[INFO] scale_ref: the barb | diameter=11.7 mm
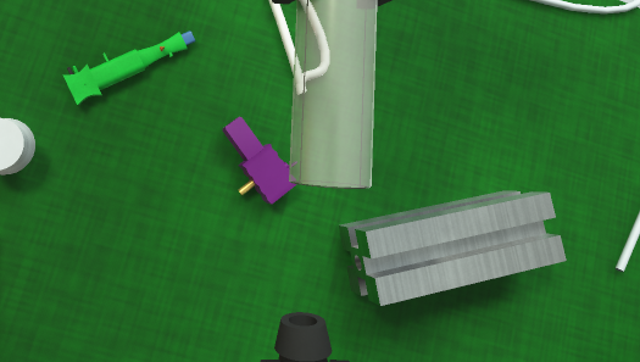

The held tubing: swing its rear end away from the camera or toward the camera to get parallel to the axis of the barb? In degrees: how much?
toward, 3 degrees

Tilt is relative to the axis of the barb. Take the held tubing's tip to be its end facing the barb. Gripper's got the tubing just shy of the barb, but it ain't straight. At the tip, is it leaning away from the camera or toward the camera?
Toward

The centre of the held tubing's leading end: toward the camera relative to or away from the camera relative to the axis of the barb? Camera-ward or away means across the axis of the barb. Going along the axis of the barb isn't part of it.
toward

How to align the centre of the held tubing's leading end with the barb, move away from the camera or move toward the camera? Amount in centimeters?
away, 0.3 cm

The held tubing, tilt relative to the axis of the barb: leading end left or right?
left
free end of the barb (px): [302, 320]
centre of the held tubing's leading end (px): [329, 184]
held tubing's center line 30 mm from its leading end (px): [335, 37]
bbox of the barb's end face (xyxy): [280, 312, 325, 329]
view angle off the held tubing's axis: 86 degrees
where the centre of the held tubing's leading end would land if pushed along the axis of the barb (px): [330, 327]
